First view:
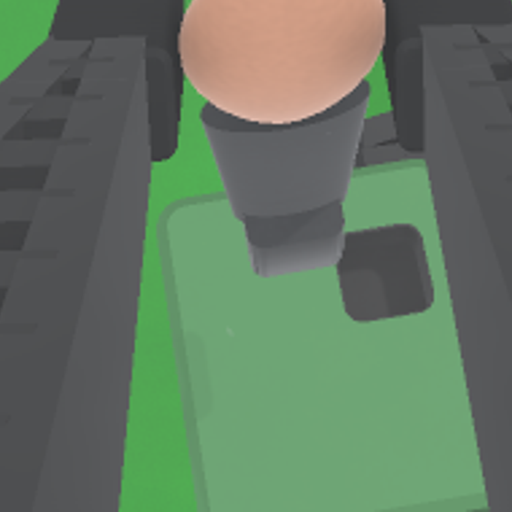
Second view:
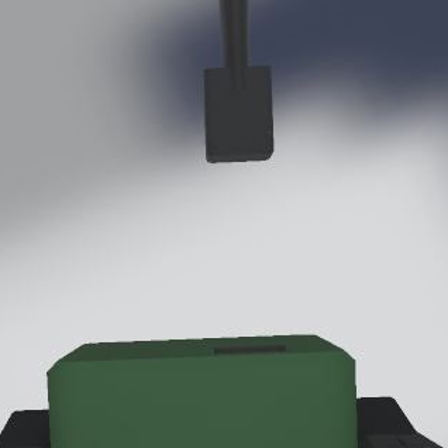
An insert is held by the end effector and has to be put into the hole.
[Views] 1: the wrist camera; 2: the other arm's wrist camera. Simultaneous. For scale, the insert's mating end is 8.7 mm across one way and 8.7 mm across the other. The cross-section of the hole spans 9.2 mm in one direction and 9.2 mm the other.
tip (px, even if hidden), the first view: [290, 227]
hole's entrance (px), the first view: [383, 272]
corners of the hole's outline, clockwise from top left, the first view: [332, 237], [416, 222], [435, 307], [349, 322]
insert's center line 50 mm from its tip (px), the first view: [282, 36]
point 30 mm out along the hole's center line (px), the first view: [394, 192]
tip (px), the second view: [239, 158]
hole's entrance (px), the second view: [250, 349]
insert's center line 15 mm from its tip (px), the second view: [235, 42]
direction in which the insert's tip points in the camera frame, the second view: [0.04, 1.00, 0.09]
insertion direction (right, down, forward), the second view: [0.04, 1.00, 0.09]
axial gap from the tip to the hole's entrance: 25 mm
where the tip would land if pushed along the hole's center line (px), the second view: [245, 343]
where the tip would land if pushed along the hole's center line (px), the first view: [293, 287]
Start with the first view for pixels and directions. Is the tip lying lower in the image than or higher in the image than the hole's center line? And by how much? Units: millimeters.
lower, 2 mm
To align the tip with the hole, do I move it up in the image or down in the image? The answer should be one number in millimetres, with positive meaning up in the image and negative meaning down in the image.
2
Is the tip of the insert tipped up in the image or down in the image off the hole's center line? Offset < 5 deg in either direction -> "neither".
neither
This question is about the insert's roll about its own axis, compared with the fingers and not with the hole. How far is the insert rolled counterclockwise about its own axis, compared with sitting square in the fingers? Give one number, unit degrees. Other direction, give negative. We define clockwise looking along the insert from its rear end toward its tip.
8
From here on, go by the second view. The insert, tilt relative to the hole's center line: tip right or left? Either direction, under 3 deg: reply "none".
none
